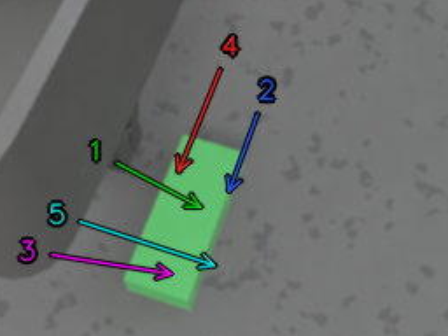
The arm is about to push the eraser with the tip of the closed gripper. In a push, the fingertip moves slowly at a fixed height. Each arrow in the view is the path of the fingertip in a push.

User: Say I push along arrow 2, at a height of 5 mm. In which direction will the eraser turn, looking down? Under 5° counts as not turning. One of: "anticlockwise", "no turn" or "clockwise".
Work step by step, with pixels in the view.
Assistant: The push goes from (257, 113) to (229, 191).
In the view, it goes mostly down.
The center of mass is at (186, 219).
The push's line passes right of the center of mass.
Pushing down, right of the center of mass, turns it clockwise.
Answer: clockwise
